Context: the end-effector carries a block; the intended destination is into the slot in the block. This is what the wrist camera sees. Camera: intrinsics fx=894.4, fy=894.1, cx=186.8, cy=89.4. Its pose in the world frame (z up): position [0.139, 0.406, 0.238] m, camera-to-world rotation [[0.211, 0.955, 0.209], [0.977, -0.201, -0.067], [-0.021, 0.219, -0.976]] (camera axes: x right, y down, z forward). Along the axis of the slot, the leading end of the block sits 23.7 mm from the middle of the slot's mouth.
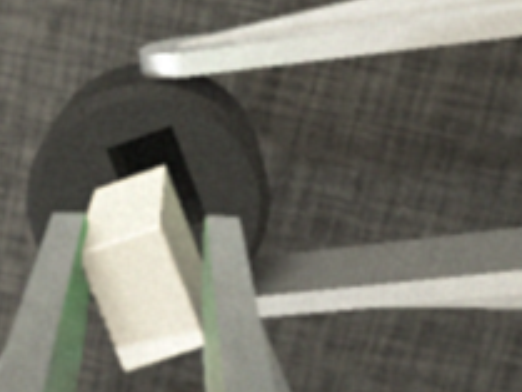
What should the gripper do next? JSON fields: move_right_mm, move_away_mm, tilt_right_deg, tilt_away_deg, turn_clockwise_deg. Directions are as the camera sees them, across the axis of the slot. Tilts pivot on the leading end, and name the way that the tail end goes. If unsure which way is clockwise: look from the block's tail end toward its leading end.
{"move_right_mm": 0.3, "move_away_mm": -0.2, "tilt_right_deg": 0, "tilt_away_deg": 0, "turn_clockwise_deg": 0}
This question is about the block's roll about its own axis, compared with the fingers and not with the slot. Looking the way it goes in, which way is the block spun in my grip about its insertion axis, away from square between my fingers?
Counterclockwise
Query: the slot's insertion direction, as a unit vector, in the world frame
[0.00, -0.02, -1.00]
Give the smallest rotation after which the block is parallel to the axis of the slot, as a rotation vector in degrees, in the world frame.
[0, 0, 0]
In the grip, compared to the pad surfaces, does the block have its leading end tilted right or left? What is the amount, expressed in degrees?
1° right
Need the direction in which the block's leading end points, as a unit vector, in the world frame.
[0.00, -0.02, -1.00]
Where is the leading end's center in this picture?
[150, 228]
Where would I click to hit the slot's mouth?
[157, 184]
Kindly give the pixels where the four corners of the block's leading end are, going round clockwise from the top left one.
[95, 189], [164, 165], [203, 265], [136, 288]
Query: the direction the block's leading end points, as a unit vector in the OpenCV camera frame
[0.00, -0.21, 0.98]
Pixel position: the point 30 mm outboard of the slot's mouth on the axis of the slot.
[150, 241]
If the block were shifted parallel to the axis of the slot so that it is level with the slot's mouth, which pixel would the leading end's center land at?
[155, 185]
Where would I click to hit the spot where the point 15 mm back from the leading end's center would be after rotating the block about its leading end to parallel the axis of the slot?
[146, 262]
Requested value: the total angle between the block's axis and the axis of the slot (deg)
0
